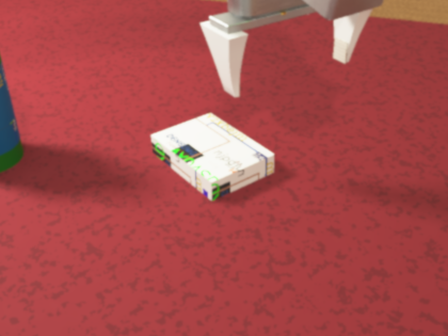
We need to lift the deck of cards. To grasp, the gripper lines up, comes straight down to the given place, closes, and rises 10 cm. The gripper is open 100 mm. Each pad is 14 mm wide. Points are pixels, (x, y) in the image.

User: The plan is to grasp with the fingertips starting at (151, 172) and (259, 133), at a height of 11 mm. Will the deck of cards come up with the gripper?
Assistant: Yes
